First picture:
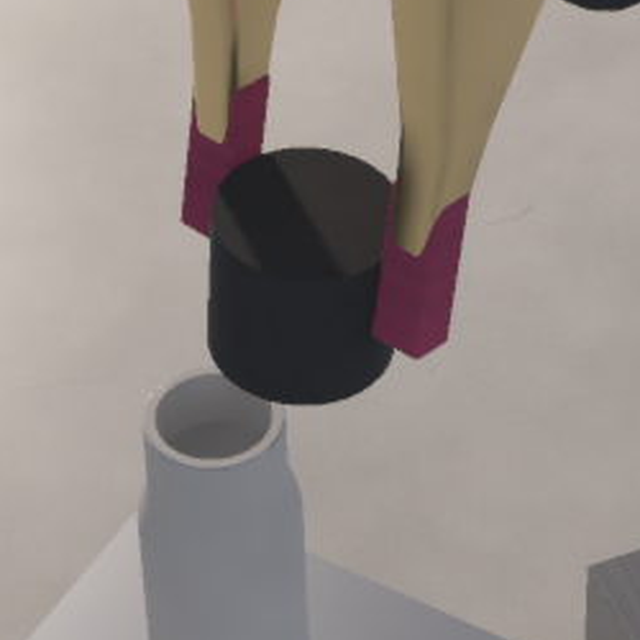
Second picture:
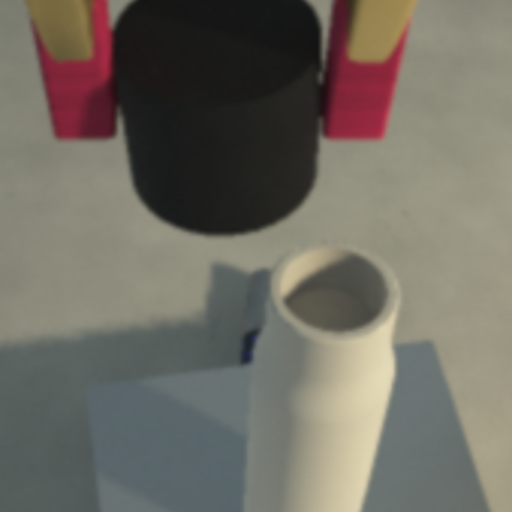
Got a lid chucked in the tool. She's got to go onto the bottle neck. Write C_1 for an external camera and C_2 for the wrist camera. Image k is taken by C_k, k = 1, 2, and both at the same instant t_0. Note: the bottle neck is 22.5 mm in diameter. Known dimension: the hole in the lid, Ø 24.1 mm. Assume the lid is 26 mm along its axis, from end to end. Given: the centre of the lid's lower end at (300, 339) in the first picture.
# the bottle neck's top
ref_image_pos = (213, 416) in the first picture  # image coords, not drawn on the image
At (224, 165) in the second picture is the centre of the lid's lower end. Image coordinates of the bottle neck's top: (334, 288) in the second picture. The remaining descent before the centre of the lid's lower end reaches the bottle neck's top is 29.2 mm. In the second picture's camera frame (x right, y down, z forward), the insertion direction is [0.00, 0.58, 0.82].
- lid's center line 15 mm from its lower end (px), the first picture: (305, 266)
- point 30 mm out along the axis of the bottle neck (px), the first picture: (204, 279)
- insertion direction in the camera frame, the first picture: [0.06, 0.68, 0.73]
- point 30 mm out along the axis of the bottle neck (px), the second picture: (351, 161)
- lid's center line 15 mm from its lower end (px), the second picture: (219, 92)
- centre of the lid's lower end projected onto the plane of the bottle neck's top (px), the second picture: (222, 289)
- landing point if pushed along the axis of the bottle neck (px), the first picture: (306, 472)

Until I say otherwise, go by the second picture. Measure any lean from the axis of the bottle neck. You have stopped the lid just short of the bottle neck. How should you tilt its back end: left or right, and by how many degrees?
Right, 3°

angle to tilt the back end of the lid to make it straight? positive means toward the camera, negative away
-3°

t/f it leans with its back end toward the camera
true

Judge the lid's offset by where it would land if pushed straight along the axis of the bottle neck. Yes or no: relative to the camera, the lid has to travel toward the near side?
No
